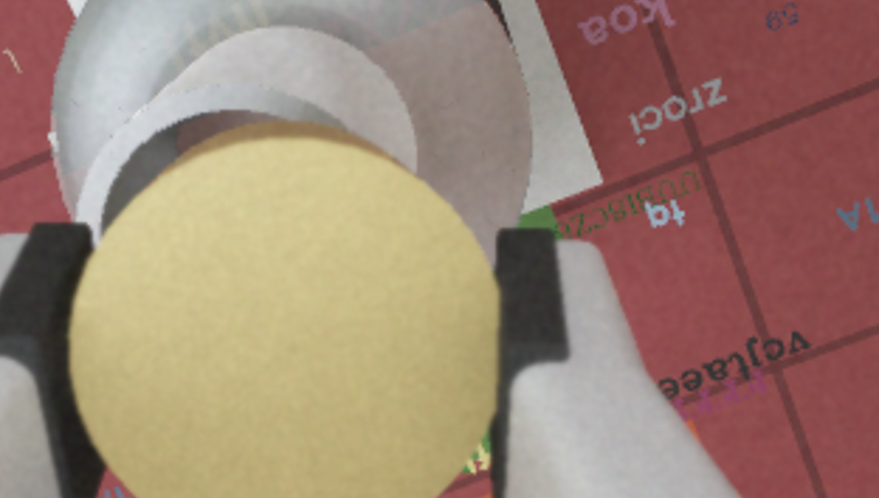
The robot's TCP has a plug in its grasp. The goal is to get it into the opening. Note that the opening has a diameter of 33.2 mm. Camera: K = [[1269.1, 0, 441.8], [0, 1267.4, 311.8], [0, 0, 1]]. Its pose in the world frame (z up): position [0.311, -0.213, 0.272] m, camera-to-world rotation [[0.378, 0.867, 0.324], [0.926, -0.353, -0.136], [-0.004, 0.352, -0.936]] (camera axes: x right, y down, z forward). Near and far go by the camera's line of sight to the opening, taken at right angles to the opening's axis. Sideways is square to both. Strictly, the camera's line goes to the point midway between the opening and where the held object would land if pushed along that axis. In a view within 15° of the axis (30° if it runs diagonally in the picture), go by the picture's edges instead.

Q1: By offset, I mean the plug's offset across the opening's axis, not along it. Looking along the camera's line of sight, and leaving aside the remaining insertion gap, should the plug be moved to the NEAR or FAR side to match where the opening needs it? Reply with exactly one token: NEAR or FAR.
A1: FAR

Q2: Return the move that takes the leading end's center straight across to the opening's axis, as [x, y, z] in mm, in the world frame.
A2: [-0.1, -6.3, 0.0]

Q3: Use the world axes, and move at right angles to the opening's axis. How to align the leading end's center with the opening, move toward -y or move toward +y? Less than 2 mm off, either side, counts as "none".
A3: -y

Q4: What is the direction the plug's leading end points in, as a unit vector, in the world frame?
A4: [0.04, -0.16, -0.99]

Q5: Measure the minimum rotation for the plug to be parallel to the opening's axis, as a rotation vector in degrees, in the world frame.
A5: [9, 3, 0]

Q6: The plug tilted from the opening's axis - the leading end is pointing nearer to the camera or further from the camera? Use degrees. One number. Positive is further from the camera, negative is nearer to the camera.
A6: 9

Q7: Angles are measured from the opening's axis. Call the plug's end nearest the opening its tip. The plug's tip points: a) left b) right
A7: a

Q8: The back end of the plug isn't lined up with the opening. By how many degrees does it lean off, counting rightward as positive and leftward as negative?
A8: +4°
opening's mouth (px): [242, 250]
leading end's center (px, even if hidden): [287, 242]
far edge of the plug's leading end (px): [245, 338]
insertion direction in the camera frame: [0.00, -0.35, 0.94]
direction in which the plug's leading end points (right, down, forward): [-0.13, -0.25, 0.96]
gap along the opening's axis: 4 mm
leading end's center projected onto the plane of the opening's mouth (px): [291, 231]
